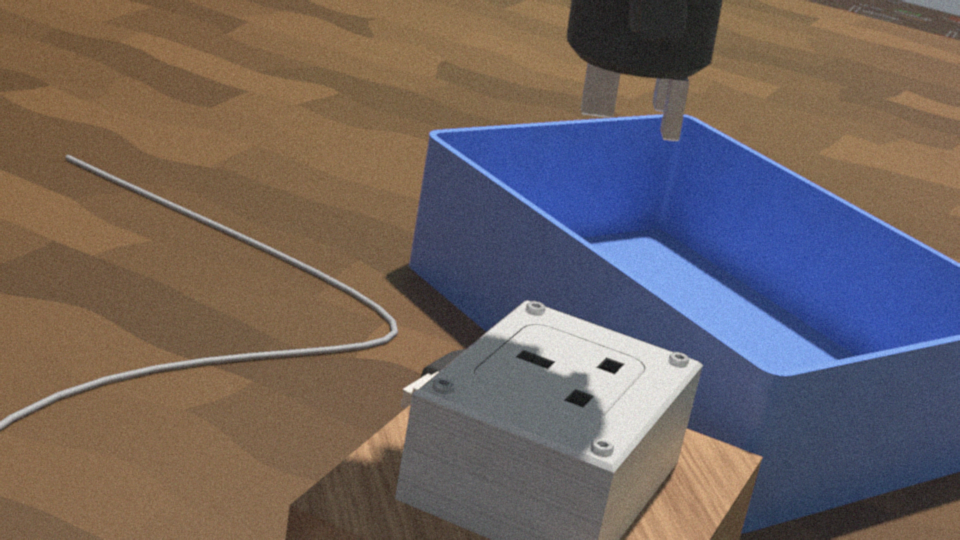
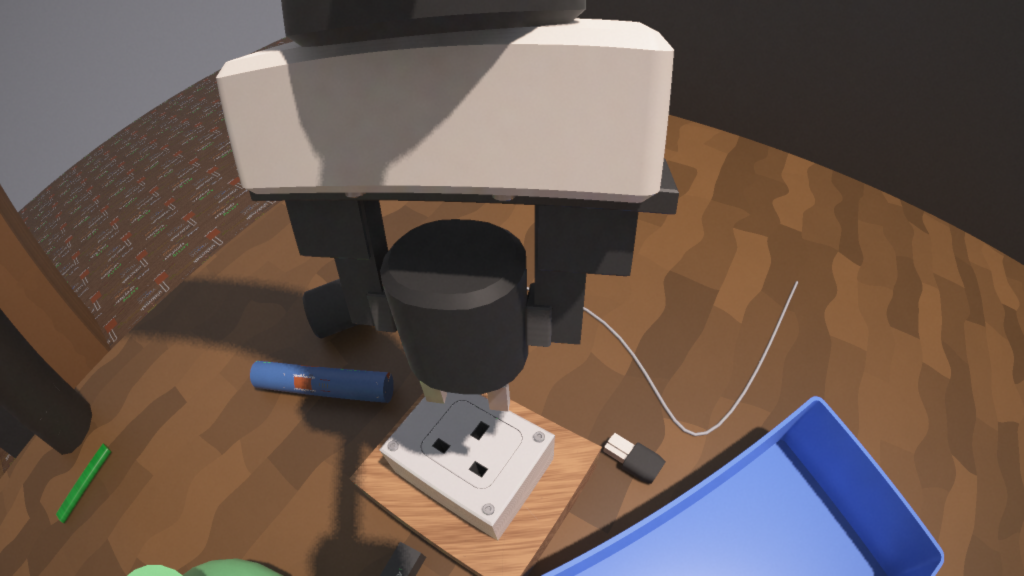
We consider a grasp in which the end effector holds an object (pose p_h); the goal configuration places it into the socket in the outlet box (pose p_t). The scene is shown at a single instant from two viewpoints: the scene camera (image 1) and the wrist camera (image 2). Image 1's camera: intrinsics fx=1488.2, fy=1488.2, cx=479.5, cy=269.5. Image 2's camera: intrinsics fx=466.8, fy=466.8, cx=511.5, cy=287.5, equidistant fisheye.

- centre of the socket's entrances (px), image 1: (561,369)
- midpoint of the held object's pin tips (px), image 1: (626,117)
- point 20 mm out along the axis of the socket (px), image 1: (576,300)
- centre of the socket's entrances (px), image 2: (471,442)
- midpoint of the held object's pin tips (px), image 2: (473,379)
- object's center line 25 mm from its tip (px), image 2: (465,334)
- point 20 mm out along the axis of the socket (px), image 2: (465,424)
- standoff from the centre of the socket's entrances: 66.5 mm
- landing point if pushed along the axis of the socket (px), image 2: (490,453)
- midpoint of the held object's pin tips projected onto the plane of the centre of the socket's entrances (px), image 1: (576,352)

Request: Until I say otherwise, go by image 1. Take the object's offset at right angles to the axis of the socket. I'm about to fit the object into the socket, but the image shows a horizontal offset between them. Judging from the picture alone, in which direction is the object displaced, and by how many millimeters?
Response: Right, 2.9 mm.

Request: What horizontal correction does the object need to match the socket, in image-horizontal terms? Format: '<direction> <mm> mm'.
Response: left 2.9 mm

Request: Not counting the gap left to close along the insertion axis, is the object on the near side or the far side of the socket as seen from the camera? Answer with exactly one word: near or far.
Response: far

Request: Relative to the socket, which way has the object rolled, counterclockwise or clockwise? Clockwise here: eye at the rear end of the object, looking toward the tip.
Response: counterclockwise

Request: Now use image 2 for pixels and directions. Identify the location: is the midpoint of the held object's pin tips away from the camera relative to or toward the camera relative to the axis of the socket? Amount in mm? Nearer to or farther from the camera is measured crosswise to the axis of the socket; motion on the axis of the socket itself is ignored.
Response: toward, 8.2 mm

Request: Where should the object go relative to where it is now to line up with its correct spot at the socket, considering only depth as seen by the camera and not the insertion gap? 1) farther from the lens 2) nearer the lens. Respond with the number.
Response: 1
